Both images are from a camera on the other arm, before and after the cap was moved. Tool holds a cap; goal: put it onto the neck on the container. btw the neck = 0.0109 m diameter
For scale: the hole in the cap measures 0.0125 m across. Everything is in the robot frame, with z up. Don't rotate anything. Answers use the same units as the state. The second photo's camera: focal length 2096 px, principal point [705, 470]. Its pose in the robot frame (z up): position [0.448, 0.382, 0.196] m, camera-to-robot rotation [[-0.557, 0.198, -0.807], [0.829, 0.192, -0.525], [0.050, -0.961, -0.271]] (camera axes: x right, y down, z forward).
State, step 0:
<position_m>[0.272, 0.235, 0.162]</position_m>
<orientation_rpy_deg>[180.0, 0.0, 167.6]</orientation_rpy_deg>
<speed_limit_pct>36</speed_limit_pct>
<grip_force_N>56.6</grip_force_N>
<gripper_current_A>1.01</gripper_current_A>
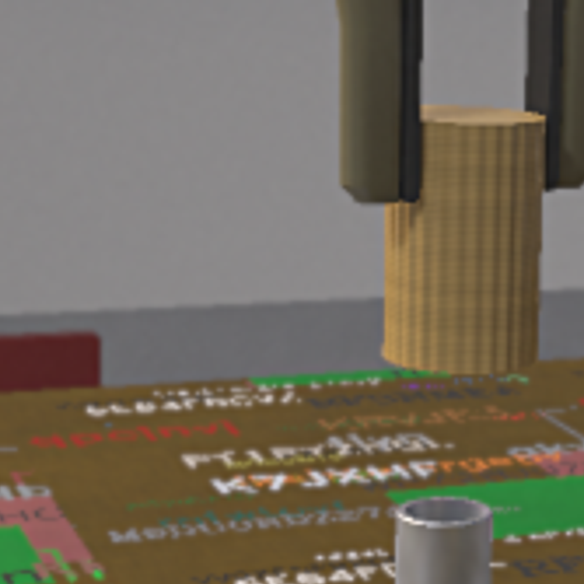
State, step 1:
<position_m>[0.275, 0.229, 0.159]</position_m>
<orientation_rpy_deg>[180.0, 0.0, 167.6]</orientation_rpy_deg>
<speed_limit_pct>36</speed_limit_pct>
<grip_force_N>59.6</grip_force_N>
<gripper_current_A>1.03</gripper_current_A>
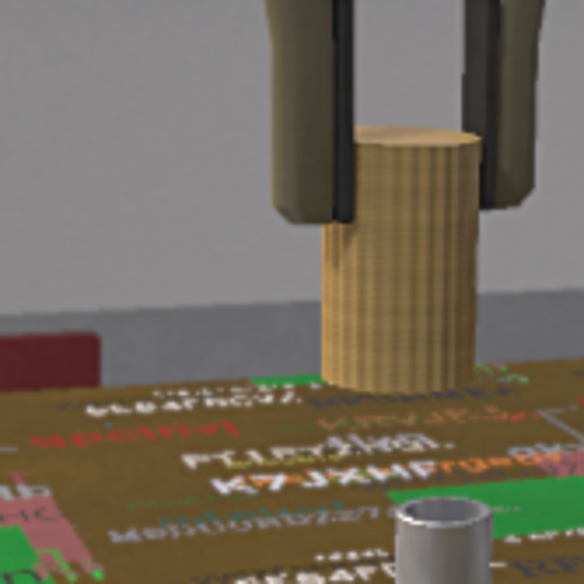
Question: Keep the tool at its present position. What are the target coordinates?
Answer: [0.275, 0.229, 0.159]
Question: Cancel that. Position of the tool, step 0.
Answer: [0.272, 0.235, 0.162]
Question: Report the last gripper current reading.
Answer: 1.03 A
